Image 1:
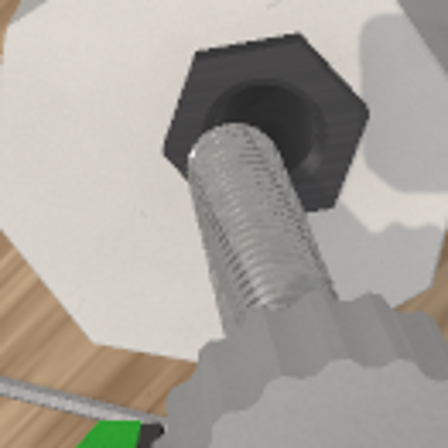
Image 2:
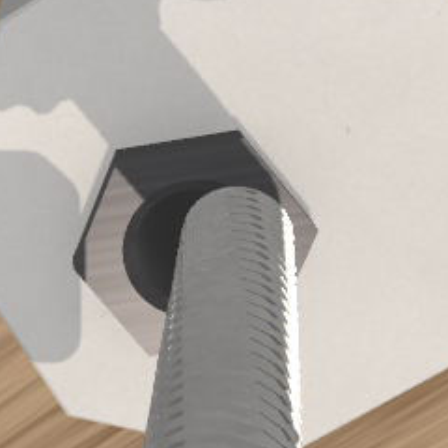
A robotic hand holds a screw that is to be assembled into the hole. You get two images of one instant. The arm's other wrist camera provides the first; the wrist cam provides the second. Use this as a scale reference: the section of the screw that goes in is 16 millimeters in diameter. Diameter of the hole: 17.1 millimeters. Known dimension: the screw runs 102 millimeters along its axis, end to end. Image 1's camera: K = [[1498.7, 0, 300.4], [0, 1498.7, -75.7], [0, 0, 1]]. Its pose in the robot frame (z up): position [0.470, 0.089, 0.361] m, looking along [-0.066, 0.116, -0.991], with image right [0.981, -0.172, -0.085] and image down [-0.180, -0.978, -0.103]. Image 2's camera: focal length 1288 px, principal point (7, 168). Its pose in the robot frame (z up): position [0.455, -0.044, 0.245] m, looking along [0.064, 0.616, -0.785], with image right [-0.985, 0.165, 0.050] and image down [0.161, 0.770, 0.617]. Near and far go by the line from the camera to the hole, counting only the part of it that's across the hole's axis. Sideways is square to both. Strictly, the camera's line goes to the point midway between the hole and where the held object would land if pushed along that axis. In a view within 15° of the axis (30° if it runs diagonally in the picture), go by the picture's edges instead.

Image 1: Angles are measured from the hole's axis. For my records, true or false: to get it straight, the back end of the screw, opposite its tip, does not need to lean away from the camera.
False
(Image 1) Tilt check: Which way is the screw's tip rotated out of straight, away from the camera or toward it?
The tip is rotated 6.2° away from the camera.
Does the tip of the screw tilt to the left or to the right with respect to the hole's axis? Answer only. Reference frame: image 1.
Left
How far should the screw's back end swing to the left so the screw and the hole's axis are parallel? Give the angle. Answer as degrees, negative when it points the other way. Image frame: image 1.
9.2
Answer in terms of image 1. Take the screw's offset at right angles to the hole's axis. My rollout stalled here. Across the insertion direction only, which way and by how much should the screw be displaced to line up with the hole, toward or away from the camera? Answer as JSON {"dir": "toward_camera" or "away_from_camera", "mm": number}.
{"dir": "toward_camera", "mm": 4}
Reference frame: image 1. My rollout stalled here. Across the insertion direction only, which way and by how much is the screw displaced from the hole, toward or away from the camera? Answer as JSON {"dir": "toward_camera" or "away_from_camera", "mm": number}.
{"dir": "away_from_camera", "mm": 4}
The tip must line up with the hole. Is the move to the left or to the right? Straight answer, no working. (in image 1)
Right
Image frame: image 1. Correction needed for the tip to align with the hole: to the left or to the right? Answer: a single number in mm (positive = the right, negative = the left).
5
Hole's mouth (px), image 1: (264, 136)
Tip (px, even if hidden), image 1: (233, 166)
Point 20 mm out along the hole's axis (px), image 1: (260, 191)
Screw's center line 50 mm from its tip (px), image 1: (276, 300)
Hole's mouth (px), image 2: (195, 249)
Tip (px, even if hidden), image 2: (237, 235)
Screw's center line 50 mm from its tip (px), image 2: (224, 418)
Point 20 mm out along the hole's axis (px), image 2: (214, 299)
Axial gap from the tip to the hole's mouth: 4 mm
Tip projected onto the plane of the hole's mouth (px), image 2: (232, 227)
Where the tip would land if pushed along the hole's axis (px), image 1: (234, 155)
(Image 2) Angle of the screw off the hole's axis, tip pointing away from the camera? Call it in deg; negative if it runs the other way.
-0.4
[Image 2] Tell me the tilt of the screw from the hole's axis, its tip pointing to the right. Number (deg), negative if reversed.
11.1
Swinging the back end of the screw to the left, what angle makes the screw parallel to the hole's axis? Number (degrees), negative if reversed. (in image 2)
-11.1
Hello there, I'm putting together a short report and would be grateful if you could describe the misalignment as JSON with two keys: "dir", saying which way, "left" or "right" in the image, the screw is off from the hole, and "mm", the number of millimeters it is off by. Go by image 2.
{"dir": "right", "mm": 6}
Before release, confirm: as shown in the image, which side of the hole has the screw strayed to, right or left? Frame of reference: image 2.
Right
